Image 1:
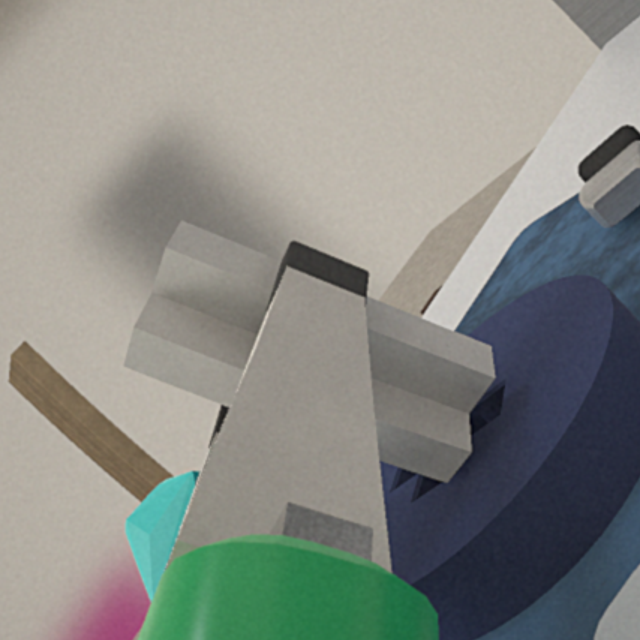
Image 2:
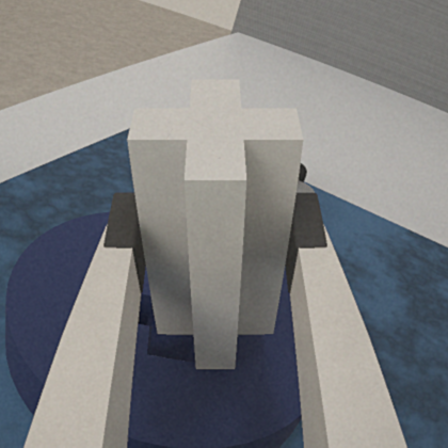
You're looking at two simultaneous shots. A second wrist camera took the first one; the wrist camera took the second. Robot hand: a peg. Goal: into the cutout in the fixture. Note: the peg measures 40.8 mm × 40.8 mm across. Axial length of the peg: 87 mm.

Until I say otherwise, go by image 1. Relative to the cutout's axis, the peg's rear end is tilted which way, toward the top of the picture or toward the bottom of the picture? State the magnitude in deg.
Down, 21 deg

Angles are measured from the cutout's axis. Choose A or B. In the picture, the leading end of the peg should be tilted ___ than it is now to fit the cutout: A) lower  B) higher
A

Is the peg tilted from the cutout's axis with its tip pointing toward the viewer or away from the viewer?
Away

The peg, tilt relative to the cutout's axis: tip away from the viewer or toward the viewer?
Away

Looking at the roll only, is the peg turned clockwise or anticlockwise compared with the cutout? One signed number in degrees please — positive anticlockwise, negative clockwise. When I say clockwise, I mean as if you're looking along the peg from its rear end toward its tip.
0

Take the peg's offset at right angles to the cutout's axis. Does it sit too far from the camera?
No.

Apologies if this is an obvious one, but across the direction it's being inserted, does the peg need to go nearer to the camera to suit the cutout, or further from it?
further
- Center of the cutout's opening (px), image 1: [446, 437]
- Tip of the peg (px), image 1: [456, 412]
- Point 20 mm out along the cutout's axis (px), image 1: [397, 394]
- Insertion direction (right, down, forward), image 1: [0.71, 0.67, 0.21]
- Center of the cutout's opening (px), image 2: [175, 313]
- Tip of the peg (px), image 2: [215, 319]
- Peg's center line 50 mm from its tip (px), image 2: [215, 226]
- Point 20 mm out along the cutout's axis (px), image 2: [188, 274]
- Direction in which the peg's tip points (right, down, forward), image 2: [0.00, 0.79, 0.61]
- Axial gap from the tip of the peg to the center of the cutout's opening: 7 mm
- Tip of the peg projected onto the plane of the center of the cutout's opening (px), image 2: [210, 333]
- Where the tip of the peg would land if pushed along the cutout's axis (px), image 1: [474, 429]
